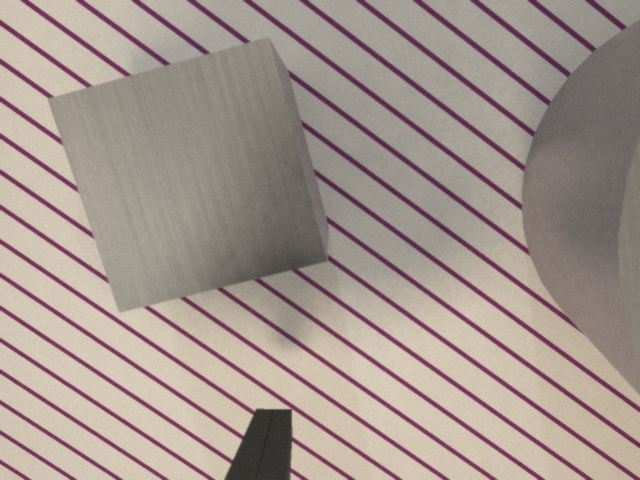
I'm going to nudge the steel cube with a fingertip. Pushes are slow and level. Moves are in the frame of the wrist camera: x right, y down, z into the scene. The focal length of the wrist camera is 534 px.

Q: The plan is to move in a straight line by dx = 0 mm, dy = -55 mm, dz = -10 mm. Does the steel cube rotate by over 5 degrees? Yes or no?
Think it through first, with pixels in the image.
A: The push goes from (274, 419) to (270, 191).
In the image, it goes mostly up.
The center of mass is at (214, 175). Projected to the push's height, it's at (205, 177).
The push's line passes right of the center of mass.
Pushing up, right of the center of mass, turns it counterclockwise.
Answer: Yes
